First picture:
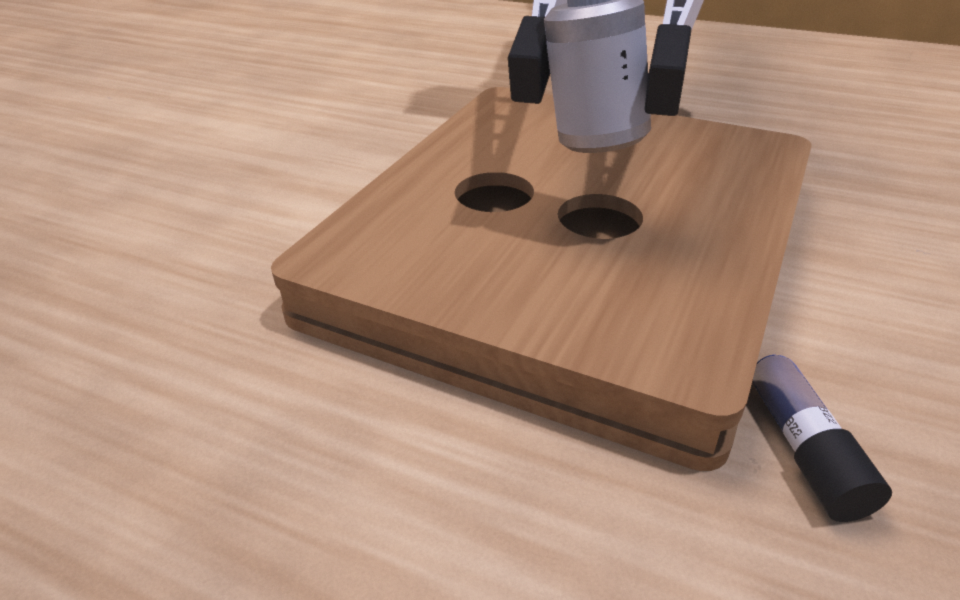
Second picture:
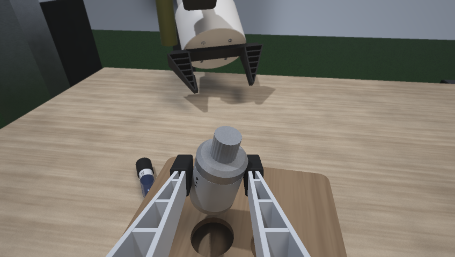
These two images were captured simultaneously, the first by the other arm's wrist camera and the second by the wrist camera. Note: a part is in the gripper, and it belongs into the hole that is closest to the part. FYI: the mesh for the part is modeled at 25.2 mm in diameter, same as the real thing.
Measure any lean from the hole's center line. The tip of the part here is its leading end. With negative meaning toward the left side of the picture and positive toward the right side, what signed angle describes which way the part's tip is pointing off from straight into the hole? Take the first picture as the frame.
+11°
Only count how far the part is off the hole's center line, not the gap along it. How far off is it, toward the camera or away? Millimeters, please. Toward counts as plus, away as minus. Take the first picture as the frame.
+6.0 mm
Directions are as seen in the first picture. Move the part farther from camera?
Yes
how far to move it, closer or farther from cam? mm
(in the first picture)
farther, 6.0 mm
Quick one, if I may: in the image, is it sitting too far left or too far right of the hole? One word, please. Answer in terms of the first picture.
left
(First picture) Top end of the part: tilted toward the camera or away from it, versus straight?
Away
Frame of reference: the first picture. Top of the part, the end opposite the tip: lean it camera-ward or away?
Camera-ward
